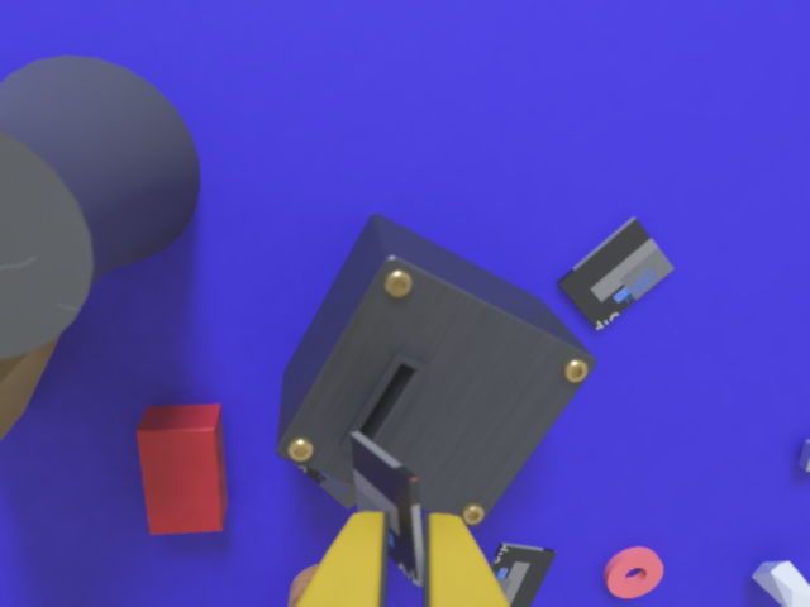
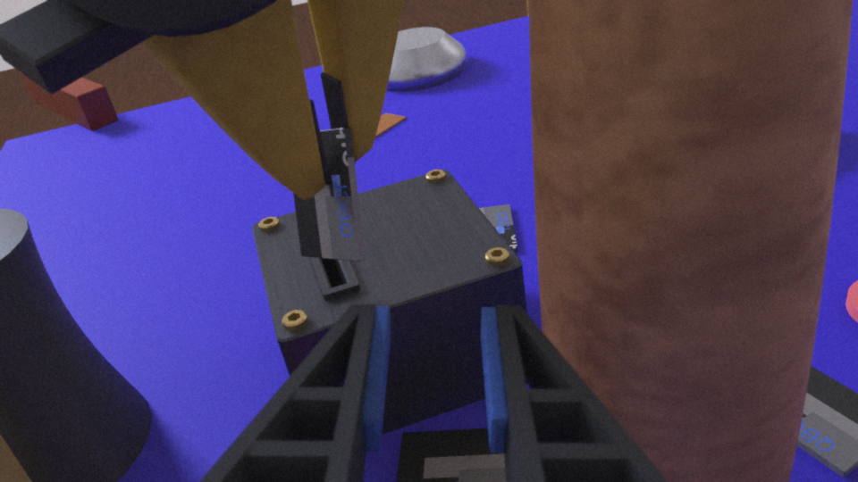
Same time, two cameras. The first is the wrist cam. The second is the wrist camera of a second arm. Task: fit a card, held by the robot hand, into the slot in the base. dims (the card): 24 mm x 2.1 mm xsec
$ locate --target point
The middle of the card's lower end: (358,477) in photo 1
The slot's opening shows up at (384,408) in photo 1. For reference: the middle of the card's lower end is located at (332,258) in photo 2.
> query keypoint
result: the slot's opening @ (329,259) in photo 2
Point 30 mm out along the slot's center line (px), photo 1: (399,484)
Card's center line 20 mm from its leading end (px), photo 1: (392,509)
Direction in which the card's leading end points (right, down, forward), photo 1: [-0.45, -0.10, 0.89]
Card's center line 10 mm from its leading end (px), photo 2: (327,219)
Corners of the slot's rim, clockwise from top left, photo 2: (313,239), (328,234), (347,281), (331,286)
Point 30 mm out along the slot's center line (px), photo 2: (303,163)
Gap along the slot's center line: 9.9 mm
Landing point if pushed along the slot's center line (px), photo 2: (340,289)
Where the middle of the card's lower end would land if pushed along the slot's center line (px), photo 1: (355,453)
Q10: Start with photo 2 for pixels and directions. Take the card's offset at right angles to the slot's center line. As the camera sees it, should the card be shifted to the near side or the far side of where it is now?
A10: the far side
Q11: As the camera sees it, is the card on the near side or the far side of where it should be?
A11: the near side
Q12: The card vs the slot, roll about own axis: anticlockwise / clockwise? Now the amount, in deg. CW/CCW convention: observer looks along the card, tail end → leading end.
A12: 30 degrees anticlockwise
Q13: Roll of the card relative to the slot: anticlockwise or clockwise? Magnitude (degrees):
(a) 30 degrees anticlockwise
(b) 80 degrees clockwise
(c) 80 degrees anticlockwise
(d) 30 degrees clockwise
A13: a
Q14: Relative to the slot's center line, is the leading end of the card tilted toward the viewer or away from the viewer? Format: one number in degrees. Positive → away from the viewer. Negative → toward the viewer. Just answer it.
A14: -23
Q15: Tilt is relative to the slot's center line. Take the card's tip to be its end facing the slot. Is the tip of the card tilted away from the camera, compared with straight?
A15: No
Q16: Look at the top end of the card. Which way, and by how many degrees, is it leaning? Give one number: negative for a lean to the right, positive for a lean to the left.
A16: -8°
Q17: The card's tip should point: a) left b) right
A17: b
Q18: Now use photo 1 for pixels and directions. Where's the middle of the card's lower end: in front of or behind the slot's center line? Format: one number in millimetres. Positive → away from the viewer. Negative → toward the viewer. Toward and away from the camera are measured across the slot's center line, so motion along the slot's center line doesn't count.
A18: 12.4
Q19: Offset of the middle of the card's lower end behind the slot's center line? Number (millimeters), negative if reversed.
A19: 12.4
